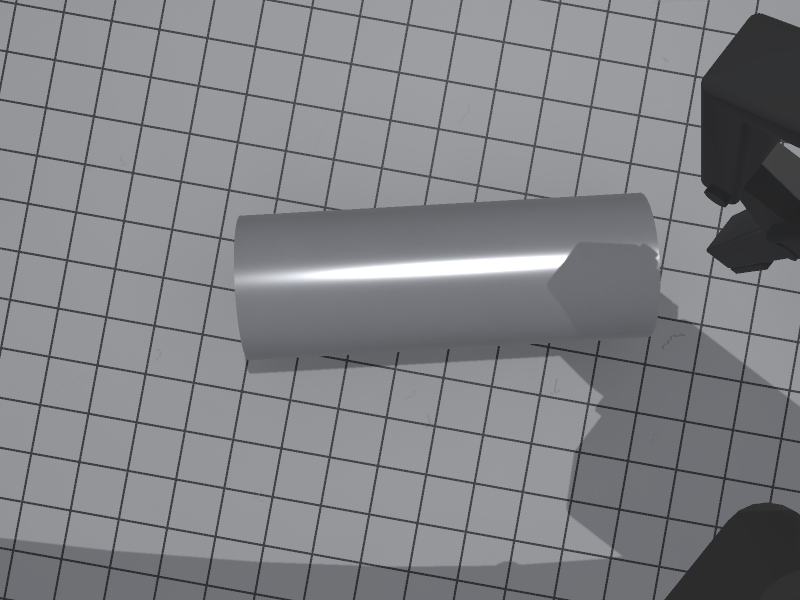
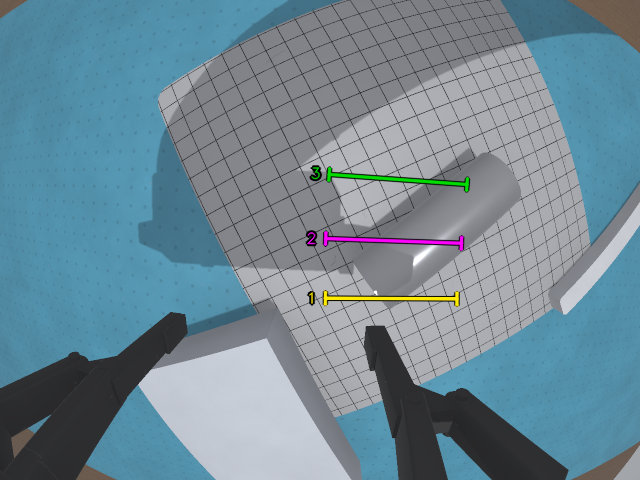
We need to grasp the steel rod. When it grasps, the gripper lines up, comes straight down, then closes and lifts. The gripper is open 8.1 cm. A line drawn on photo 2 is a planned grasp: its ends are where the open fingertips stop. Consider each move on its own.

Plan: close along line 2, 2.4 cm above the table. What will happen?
A finger hits the steel rod on the way in.

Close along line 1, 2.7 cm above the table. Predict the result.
It slips out as the fingers close.

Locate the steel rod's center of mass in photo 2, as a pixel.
(439, 229)
